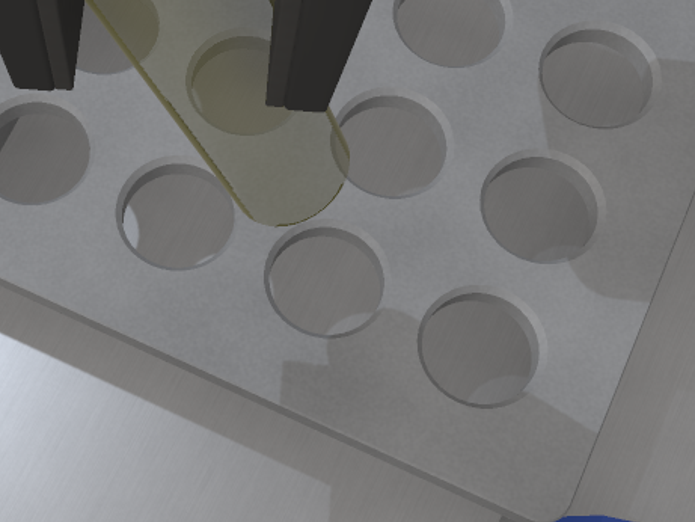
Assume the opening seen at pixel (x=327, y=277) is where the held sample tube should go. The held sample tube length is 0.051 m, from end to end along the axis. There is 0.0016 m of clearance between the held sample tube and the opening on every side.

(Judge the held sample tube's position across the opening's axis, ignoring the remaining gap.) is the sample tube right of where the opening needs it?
no
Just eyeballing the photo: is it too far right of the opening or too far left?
It's too far left.
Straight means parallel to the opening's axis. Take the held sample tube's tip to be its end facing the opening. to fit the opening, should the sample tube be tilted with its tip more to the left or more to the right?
left
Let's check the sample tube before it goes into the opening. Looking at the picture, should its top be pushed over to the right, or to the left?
Right
